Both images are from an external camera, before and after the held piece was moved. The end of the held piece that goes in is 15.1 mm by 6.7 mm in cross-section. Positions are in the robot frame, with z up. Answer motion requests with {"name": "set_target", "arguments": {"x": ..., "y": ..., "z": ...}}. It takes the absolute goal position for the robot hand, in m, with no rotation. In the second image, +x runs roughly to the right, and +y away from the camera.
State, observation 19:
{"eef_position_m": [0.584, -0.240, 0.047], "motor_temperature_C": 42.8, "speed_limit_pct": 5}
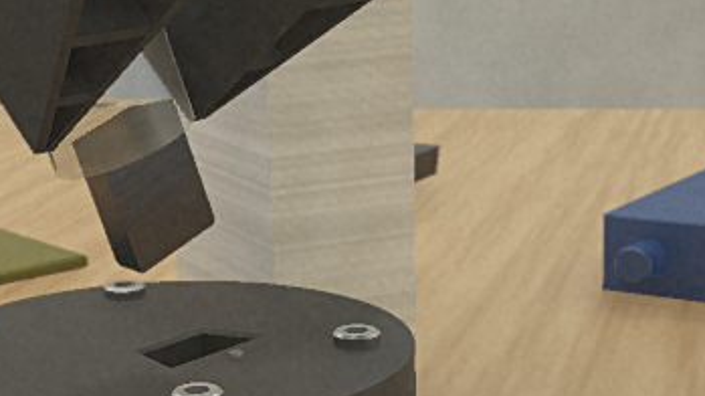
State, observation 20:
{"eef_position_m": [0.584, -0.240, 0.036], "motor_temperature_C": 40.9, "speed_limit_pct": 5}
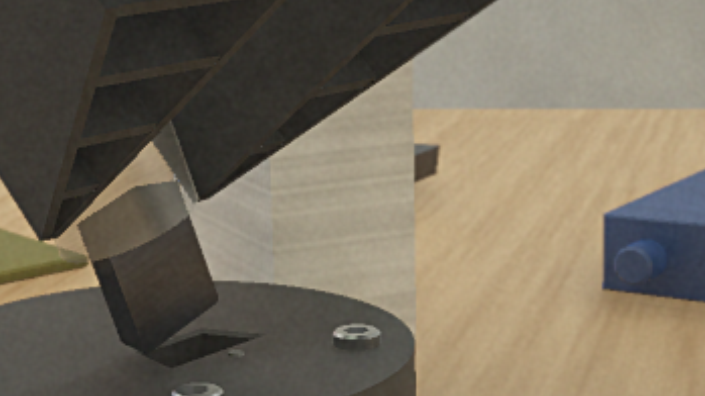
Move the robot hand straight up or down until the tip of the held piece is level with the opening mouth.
{"name": "set_target", "arguments": {"x": 0.584, "y": -0.240, "z": 0.033}}
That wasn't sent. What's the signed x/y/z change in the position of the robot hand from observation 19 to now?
[0.000, 0.000, -0.011]
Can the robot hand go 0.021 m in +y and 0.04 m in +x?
{"name": "set_target", "arguments": {"x": 0.624, "y": -0.219, "z": 0.036}}
